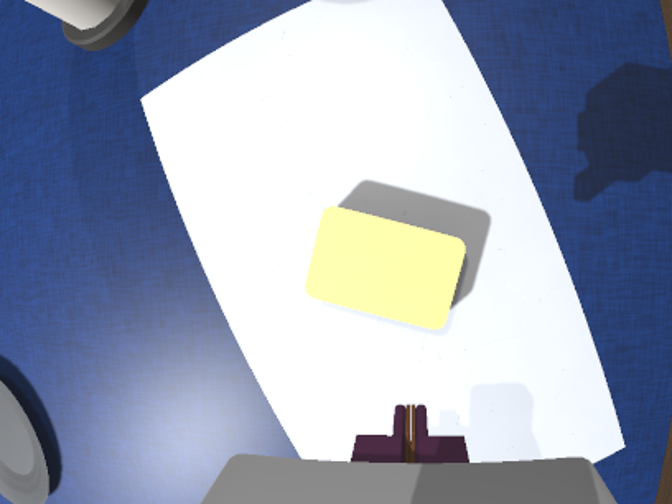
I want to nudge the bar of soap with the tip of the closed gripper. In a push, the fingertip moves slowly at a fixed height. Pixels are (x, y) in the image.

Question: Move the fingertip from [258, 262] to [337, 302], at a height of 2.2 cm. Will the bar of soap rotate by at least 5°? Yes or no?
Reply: Yes
